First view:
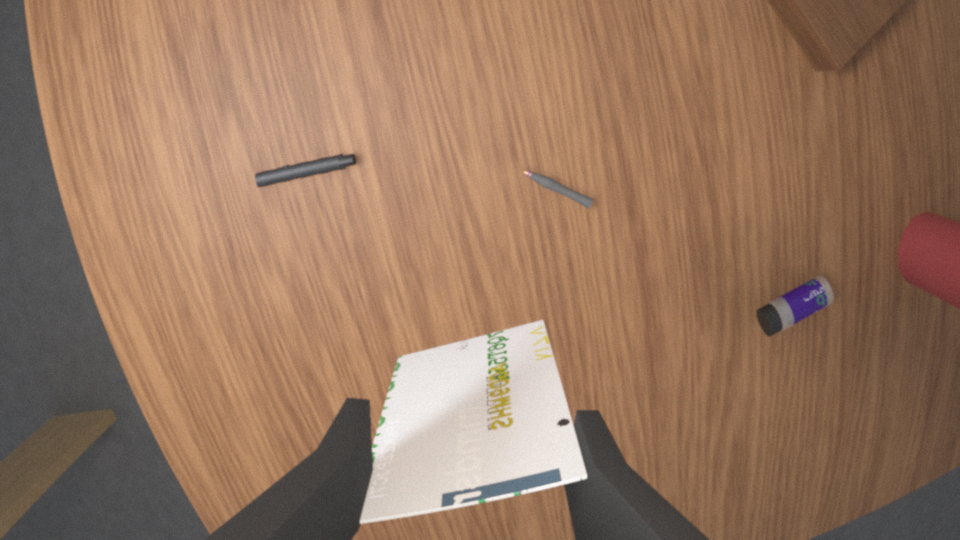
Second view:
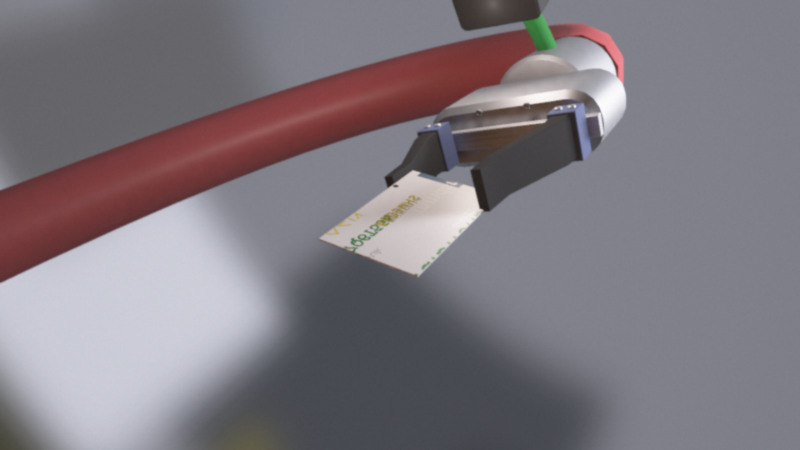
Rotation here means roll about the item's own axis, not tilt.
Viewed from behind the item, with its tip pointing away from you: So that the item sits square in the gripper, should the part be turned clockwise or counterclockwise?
clockwise
